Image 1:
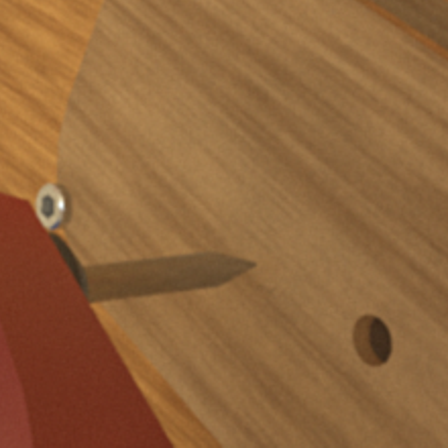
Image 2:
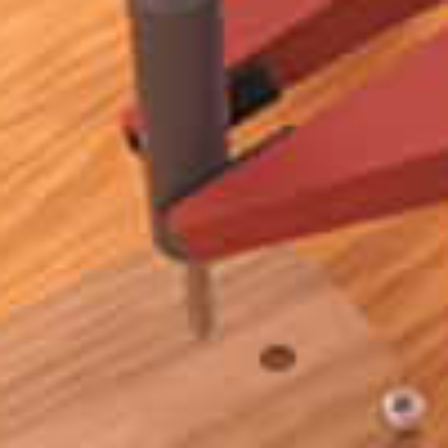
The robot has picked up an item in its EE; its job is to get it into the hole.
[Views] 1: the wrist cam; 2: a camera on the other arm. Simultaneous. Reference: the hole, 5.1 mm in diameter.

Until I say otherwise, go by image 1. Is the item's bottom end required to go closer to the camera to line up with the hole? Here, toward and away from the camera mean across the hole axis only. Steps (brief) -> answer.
Image 1: leading end at (254, 264), hole at (371, 340)
Image 2: leading end at (202, 343), hole at (277, 358)
Let g be the gap along the axis, d the offset away from image 1's camera, and s the offset downward in image 1
s ≈ -8.4 mm
In image 1 it looks 10.1 mm out along the axis: 0.67 g + 0.74 d + 0.03 s = 10.1
In image 2 it looks 2.7 mm out along the axis: 0.63 g - 0.73 d - 0.25 s = 2.7
Solving: g = 8.4 mm, d = 6.4 mm
Final answer: Yes

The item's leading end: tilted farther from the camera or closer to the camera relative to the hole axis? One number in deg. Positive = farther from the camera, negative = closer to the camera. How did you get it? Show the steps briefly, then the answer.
If it were straight, the item would be seen about 46° from end-on
It's seen about 49° from end-on
Its tail end leans 49 - 46 = 3° farther from the camera, so its leading end points closer to the camera
Final answer: -3

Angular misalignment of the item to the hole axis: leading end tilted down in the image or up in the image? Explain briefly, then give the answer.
Leading end at (254, 264)
20 mm back along its center line: (94, 283)
If it were straight, that would be at (101, 273)
The difference has a component of 9.0 px down in the image
At about 10.78 px/mm, that's 9.0 / 10.78 = 0.8 mm
Its tail end leans asin(0.8 / 20) = 2° that way, so its leading end points up in the image
Final answer: Up

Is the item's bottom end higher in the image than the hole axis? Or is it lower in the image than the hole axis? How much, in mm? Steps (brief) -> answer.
Leading end at (254, 264), hole at (371, 340)
Gap along the axis ≈ 8.3 mm
Pushed straight in, it lands at (311, 260)
Its miss has a component of 84.4 px up in the image
Scale that way ≈ 10.09 px/mm
Offset = 84.4 / 10.09 = 8.4 mm
Final answer: Higher, 8.4 mm
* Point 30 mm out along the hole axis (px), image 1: (141, 364)
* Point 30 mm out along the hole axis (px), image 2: (267, 212)
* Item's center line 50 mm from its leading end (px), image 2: (181, 95)
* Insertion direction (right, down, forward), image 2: [0.02, 0.73, 0.68]
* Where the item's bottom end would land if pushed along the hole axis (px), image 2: (207, 381)
